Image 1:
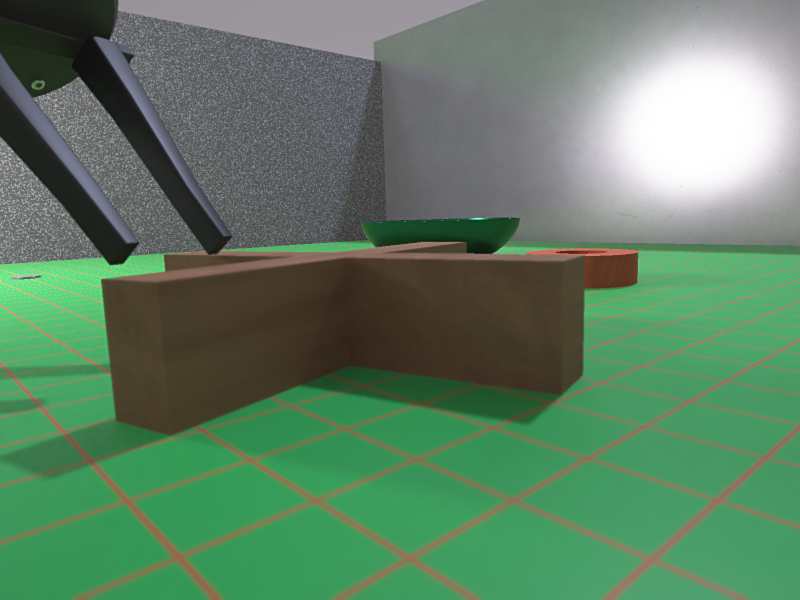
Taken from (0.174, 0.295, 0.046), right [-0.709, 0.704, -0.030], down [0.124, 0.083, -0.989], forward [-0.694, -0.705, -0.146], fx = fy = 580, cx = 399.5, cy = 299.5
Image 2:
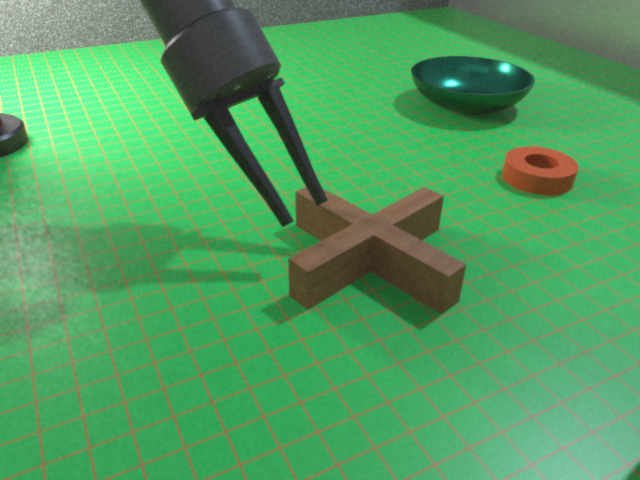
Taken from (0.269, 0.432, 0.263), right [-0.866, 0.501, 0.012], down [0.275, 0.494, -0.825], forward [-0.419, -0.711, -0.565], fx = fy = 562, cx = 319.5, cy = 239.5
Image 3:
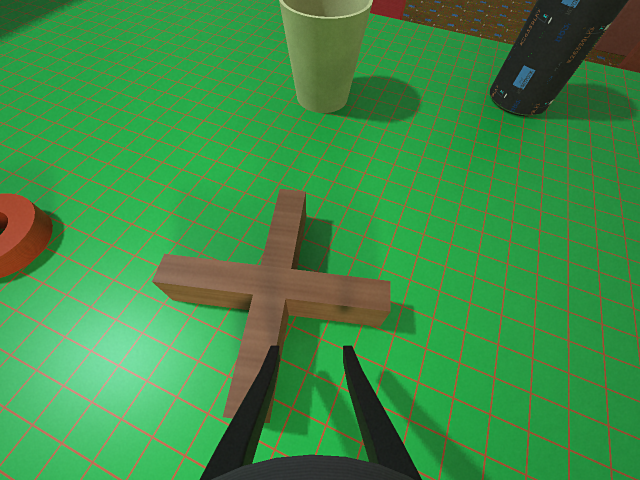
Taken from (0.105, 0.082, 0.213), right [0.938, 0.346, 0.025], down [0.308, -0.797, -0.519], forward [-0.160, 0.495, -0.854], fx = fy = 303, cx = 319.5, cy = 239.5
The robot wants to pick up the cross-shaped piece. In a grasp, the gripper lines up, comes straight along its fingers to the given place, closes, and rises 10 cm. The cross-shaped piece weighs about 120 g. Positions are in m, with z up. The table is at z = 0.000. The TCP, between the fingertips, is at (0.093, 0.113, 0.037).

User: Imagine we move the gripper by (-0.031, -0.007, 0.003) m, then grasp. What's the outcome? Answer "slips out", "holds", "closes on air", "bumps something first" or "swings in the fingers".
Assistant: closes on air

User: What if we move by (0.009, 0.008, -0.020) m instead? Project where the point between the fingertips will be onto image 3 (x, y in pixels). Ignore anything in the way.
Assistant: (329, 352)

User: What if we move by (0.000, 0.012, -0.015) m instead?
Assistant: (318, 339)

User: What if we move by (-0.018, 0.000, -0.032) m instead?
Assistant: (285, 353)

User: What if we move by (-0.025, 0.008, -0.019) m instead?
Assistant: (279, 333)

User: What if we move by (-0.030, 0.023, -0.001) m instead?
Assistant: (279, 299)
